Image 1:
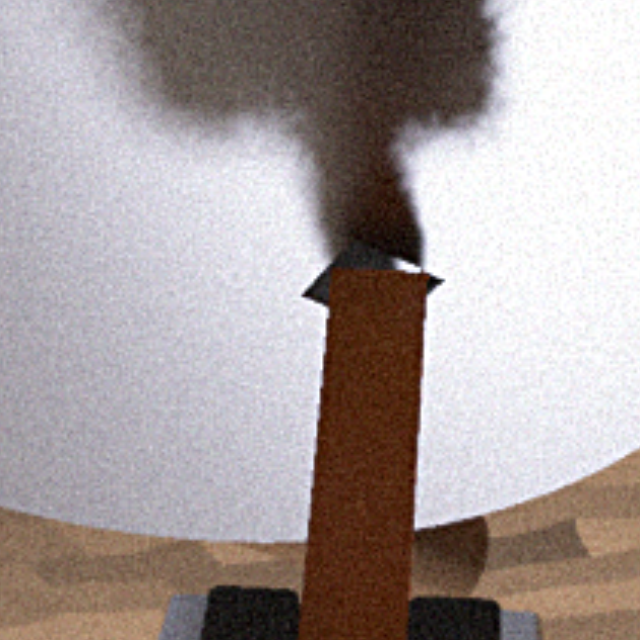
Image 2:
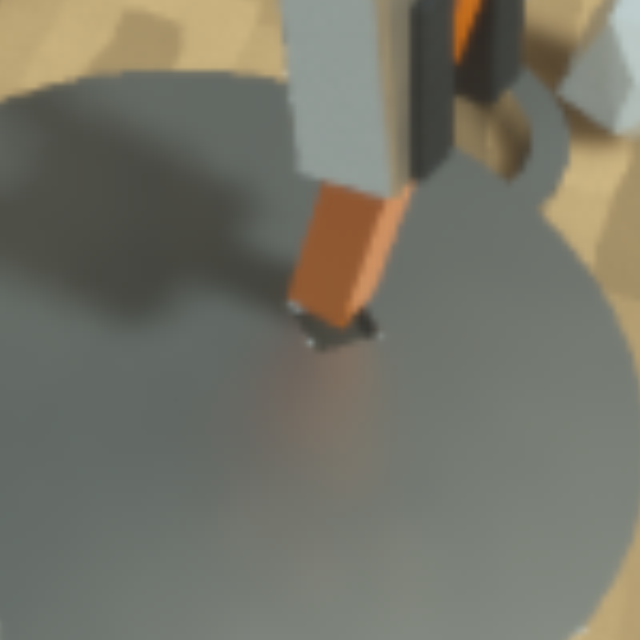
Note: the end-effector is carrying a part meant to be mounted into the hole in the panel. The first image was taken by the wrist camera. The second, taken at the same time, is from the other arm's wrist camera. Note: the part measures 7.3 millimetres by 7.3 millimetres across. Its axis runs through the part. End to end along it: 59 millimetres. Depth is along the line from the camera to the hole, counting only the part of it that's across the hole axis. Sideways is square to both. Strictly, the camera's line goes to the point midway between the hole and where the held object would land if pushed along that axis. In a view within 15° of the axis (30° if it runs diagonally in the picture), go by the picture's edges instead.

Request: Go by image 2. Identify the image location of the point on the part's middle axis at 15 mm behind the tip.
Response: [359, 207]
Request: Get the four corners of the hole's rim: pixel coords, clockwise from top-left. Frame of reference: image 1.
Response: [354, 242], [440, 280], [388, 330], [304, 295]
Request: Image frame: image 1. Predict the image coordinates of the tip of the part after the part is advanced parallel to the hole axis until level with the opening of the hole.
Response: [381, 277]
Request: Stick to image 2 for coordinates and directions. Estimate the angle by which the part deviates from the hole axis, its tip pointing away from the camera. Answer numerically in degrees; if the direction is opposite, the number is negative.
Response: 0
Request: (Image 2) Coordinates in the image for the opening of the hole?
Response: [333, 316]
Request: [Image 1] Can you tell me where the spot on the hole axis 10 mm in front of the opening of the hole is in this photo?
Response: [363, 393]
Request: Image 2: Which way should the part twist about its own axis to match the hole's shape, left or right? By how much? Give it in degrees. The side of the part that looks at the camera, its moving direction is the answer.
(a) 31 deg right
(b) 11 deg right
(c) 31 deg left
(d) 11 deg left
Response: c
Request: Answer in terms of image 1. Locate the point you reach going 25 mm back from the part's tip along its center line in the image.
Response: [359, 579]
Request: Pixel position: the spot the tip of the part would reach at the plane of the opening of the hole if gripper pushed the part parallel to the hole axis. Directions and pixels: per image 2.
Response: [326, 306]
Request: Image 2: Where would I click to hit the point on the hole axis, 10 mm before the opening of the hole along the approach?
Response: [352, 259]
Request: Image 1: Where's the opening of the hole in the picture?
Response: [371, 288]
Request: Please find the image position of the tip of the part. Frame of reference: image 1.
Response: [380, 295]
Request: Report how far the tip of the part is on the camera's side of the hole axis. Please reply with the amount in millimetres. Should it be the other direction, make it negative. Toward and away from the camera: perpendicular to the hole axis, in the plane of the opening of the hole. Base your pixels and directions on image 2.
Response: -1.2
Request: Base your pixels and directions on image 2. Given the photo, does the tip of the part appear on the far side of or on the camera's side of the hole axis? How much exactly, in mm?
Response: far side, 1.2 mm
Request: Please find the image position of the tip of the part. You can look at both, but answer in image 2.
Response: [329, 297]
